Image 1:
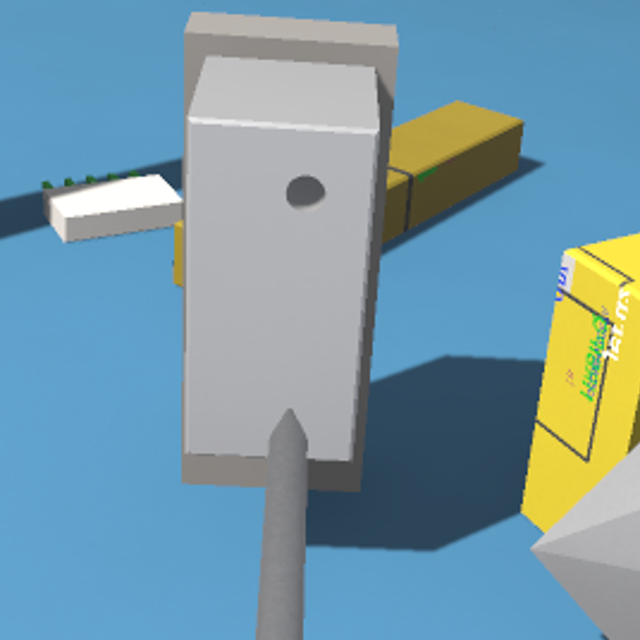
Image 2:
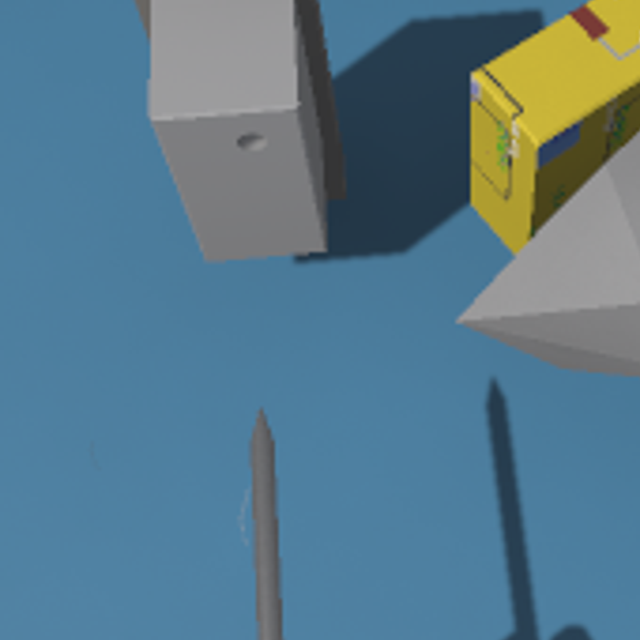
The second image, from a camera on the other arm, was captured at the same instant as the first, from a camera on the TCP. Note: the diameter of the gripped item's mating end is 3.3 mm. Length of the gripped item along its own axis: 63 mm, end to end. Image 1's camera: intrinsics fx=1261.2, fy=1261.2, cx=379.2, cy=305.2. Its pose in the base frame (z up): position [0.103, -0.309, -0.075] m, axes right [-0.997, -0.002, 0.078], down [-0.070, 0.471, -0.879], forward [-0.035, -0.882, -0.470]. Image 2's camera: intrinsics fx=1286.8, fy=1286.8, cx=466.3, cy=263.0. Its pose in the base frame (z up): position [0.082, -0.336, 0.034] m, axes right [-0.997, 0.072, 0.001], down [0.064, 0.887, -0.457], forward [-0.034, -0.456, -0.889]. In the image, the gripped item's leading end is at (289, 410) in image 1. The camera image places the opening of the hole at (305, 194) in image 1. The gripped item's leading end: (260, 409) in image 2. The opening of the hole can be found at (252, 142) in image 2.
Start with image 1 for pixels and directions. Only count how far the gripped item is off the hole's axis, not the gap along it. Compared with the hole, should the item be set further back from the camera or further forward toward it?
Further forward
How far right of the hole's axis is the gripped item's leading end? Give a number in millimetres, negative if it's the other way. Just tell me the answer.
-0.3
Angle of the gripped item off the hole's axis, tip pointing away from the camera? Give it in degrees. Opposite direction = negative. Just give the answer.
0
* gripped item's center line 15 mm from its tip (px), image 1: (285, 515)
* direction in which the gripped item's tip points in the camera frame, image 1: [-0.04, -0.47, 0.88]
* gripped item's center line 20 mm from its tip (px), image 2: (266, 550)
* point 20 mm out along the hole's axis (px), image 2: (255, 257)
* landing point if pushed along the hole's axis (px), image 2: (252, 150)
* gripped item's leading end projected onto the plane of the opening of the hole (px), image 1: (302, 211)
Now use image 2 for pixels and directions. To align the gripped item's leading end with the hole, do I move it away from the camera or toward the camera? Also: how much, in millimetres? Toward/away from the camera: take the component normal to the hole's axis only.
2.3 mm toward
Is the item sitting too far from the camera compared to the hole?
Yes
